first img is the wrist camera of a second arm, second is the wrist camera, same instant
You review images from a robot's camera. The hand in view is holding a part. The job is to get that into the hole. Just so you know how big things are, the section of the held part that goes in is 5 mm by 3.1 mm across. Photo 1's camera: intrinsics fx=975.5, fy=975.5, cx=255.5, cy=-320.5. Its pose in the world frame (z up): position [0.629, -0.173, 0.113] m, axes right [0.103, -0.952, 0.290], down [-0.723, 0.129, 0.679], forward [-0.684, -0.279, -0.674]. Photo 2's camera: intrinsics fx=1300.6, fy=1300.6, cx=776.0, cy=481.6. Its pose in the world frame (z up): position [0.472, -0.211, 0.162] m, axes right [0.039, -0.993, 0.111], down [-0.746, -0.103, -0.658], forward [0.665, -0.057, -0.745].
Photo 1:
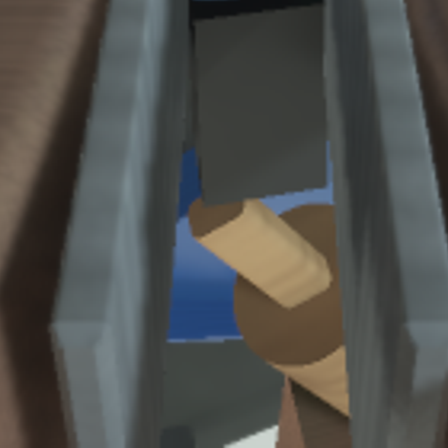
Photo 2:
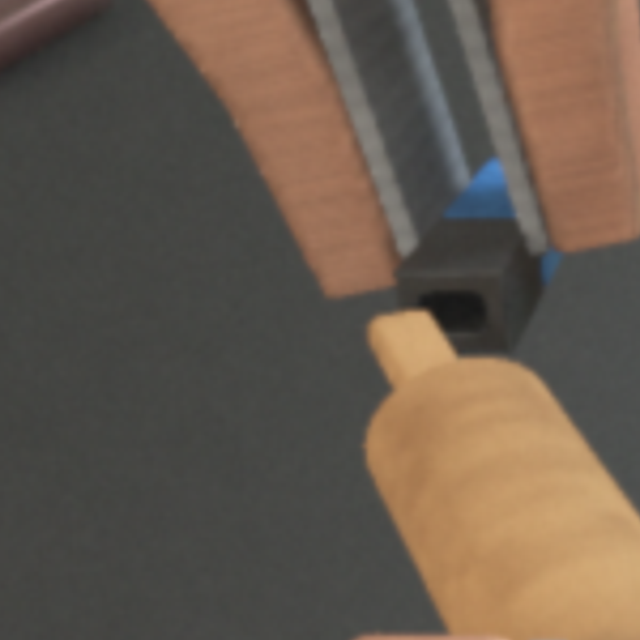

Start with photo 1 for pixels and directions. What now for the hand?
Tilt the part's tail end 26° to the left and 16° toward the viewer, pivoting on its tip. Roll it 2° anticlockwise, as seen from its tail end. Move the part 3.3 mm to the right and 0.6 mm away from the viewer. Then slide it straight in.
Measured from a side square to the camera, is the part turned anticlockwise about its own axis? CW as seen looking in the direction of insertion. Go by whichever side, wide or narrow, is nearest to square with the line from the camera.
yes
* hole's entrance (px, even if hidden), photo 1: [257, 160]
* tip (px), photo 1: [215, 209]
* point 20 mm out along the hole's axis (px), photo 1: [260, 338]
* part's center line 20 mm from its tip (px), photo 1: [321, 295]
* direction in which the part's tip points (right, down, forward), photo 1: [-0.44, -0.69, -0.57]
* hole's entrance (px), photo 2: [453, 313]
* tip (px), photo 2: [399, 330]
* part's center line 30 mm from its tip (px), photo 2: [530, 546]
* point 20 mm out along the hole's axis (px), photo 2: [389, 408]
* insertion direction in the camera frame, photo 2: [-0.01, -0.44, 0.90]
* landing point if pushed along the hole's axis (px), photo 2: [412, 313]
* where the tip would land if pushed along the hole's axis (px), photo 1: [214, 169]
